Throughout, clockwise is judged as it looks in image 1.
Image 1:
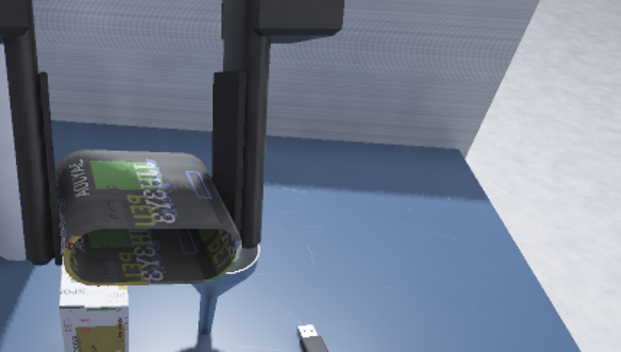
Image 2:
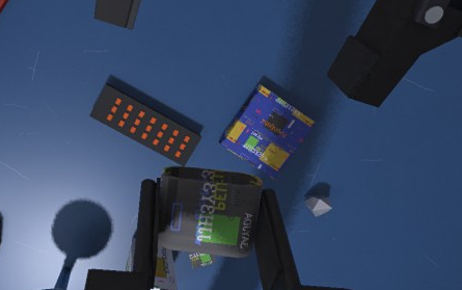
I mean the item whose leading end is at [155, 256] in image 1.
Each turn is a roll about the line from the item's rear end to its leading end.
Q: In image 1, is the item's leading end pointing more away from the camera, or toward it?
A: toward
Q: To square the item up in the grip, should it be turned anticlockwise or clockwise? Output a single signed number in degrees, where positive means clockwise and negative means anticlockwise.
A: -4.7
